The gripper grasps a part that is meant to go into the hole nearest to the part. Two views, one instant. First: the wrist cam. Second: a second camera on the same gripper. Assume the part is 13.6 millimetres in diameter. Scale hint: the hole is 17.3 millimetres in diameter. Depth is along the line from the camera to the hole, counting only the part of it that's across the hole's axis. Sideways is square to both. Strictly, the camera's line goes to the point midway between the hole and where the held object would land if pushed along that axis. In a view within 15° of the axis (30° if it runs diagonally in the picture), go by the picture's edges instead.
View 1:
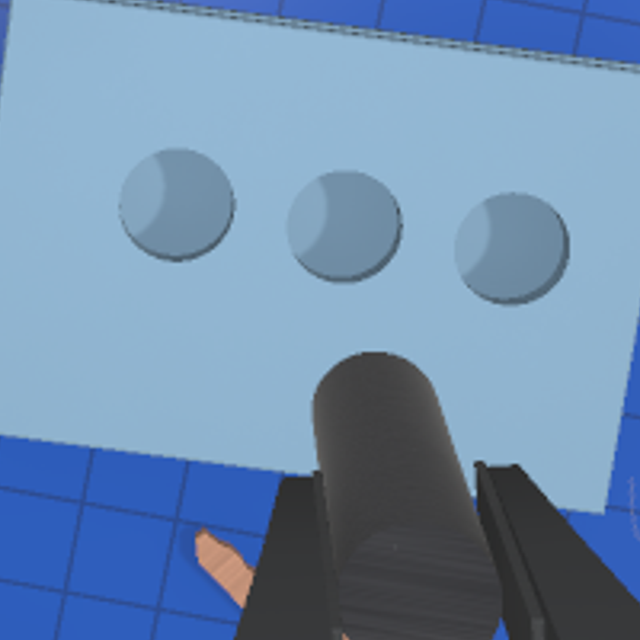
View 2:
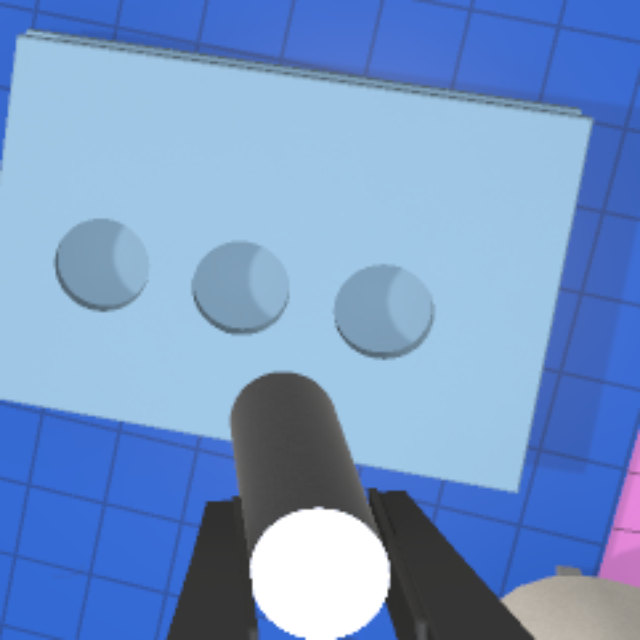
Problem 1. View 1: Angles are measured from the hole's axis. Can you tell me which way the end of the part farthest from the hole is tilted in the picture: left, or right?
Left
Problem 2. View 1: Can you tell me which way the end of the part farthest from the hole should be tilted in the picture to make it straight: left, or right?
Right
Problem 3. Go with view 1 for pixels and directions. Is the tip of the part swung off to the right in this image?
Yes.
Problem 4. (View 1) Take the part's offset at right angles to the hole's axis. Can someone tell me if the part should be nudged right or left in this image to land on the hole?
It should be nudged right.
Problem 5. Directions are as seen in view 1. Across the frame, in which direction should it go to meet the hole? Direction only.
right
